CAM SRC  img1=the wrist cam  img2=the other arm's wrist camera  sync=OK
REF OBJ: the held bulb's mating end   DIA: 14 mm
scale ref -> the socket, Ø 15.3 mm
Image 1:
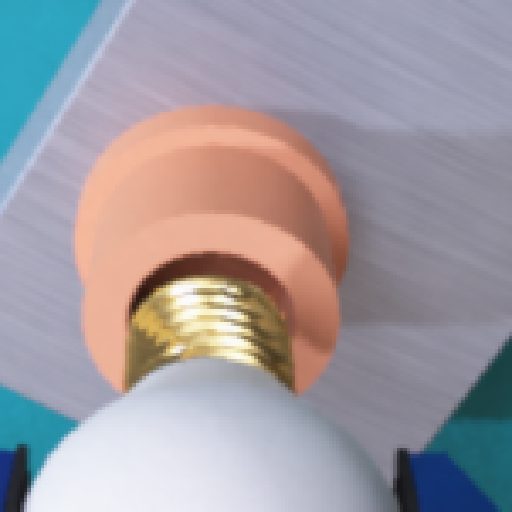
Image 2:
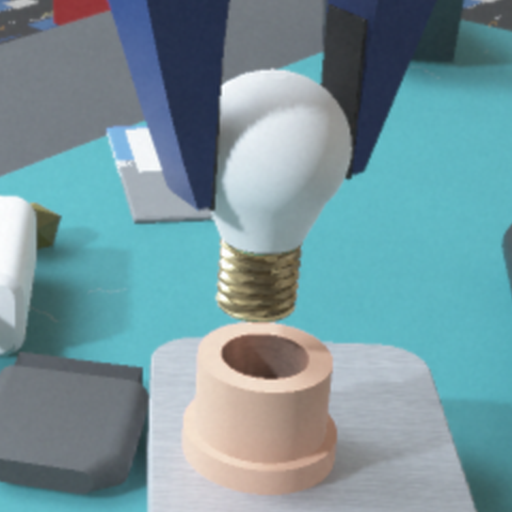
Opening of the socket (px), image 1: x=211, y=322
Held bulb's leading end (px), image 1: x=209, y=339
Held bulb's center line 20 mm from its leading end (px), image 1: x=210, y=475
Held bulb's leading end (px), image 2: x=255, y=304
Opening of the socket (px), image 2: x=264, y=355
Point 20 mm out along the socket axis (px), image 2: x=272, y=256
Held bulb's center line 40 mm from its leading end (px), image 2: x=273, y=92
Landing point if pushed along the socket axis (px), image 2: x=252, y=346
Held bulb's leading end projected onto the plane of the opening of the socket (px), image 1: x=209, y=290
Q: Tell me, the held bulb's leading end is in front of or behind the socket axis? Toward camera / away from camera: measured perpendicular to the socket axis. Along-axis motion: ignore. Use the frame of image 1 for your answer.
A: In front
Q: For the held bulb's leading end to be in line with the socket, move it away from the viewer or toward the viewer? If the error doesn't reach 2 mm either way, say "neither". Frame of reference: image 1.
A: Away
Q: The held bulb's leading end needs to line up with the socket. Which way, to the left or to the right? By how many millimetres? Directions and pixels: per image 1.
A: Right, 0.2 mm
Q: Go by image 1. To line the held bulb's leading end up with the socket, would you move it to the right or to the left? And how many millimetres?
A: Right, 0.2 mm
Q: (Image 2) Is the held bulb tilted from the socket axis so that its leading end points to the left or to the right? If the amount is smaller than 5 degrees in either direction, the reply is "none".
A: none
